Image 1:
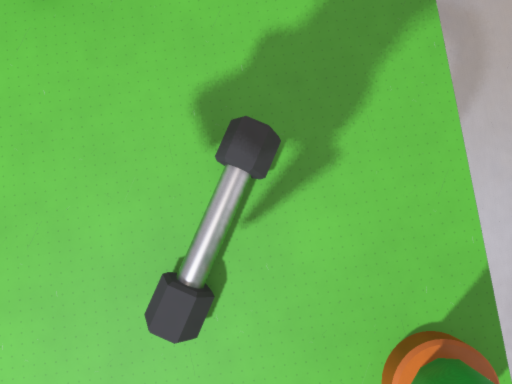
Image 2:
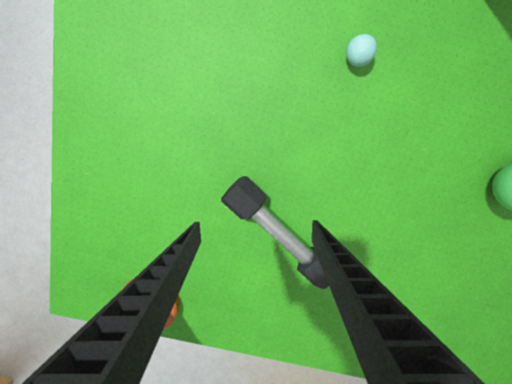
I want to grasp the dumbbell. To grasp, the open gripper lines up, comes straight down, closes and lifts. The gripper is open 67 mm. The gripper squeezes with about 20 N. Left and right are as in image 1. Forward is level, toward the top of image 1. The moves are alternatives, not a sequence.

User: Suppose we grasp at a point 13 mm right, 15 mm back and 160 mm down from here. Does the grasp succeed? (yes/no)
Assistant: no

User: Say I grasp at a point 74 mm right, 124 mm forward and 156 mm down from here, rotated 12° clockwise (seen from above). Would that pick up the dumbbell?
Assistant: No.

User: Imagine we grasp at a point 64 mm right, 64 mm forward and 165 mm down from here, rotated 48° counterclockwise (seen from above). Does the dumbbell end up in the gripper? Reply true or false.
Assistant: true
